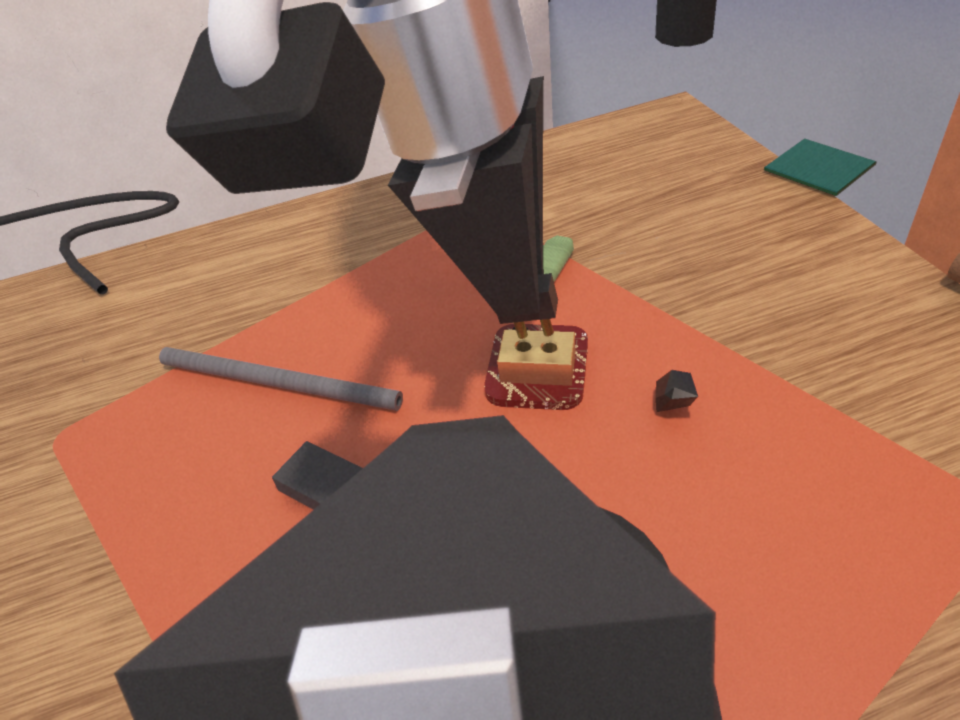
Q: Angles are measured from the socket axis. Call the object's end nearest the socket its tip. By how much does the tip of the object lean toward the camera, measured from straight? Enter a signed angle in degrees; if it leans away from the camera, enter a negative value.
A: 3.4°
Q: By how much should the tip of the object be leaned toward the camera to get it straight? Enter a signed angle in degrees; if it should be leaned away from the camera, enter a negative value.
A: -3.4°
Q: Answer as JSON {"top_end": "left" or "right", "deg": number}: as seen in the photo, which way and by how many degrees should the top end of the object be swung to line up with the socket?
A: {"top_end": "right", "deg": 9.4}
